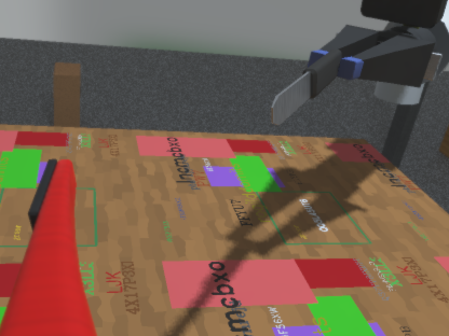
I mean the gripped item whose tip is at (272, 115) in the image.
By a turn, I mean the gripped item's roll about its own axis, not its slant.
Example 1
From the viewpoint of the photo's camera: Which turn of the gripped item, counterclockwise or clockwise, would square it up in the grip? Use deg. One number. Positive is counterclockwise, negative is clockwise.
-12
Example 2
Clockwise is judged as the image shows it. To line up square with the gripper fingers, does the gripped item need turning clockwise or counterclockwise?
clockwise
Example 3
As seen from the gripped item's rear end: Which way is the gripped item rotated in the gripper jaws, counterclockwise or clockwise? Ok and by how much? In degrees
12° clockwise
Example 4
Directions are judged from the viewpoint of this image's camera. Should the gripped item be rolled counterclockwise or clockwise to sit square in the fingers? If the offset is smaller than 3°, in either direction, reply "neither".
clockwise
